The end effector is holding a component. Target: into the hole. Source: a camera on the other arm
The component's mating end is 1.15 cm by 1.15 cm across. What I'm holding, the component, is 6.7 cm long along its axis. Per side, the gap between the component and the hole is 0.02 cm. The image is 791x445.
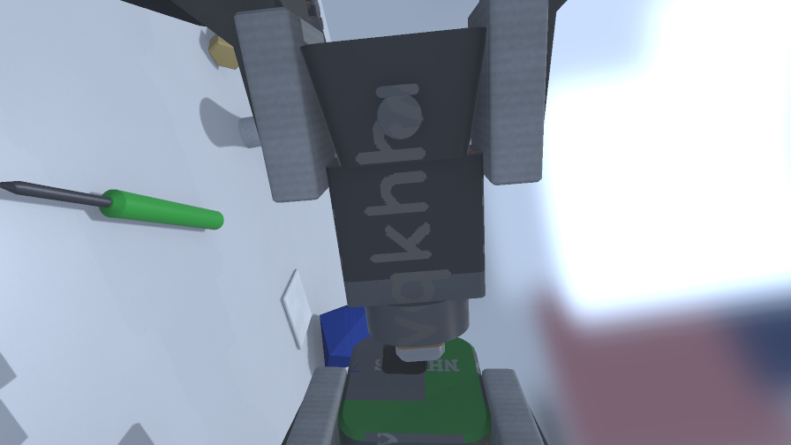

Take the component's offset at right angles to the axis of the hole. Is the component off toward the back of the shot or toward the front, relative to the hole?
Toward the front
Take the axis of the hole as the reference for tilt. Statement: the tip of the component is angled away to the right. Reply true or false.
true
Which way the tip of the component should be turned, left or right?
It should be turned to the left.
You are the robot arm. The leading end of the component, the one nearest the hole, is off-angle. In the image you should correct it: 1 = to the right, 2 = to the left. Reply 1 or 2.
2
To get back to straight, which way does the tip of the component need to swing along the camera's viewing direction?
Away from the camera
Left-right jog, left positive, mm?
4.4 mm
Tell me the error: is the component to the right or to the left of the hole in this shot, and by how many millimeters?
To the right, 4.4 millimeters
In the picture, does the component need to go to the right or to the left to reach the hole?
It needs to go to the left.
